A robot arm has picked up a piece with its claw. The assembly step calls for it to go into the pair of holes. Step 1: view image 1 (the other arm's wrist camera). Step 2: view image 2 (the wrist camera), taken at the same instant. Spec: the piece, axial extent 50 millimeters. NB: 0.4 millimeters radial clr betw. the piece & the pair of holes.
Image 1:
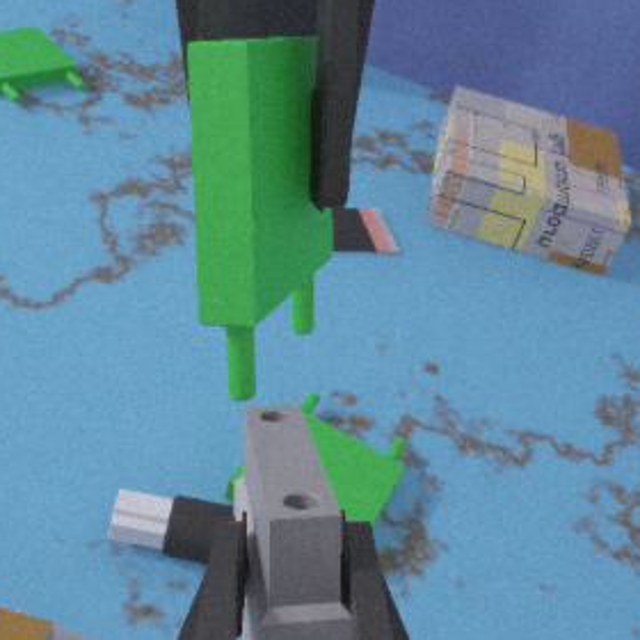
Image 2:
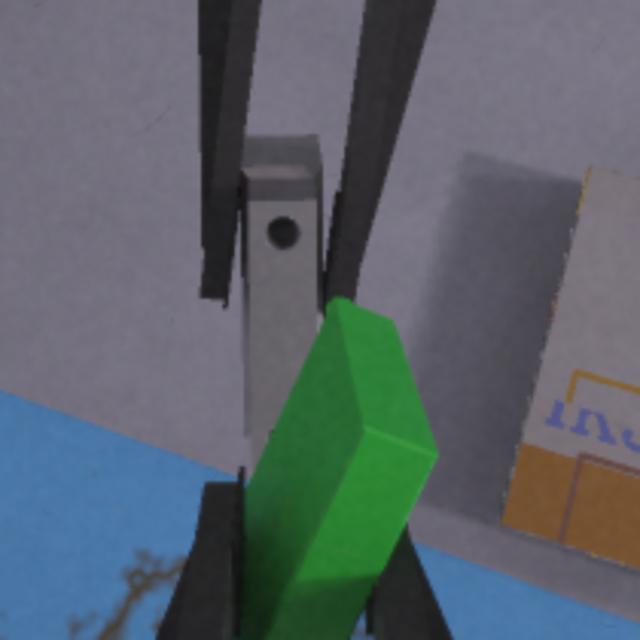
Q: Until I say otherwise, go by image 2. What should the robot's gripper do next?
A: Roll the piece 25° counterclockwise, as seen from its tail end. Shift the piece 1.0 mm left and 5.6 mm to the near side. Then slide it straight in.
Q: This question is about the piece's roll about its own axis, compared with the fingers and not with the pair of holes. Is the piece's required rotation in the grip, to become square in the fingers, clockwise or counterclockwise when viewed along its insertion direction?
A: Counterclockwise
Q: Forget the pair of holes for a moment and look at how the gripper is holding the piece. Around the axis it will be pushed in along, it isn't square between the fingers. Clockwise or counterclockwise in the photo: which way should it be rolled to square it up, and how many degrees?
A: counterclockwise, 25 degrees
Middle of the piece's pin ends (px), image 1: (275, 362)
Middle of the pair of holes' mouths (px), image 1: (286, 453)
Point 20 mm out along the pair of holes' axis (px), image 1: (287, 330)
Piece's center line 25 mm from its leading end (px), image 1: (271, 207)
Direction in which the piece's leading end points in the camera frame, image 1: [0.01, 0.98, 0.20]
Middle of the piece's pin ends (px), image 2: (293, 411)
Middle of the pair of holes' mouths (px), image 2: (283, 337)
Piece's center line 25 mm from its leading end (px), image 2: (302, 499)
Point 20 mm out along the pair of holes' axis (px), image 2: (285, 393)
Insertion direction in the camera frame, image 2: [-0.05, -0.16, 0.99]
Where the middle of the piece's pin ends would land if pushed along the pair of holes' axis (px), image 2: (291, 373)
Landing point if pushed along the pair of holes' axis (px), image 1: (275, 439)
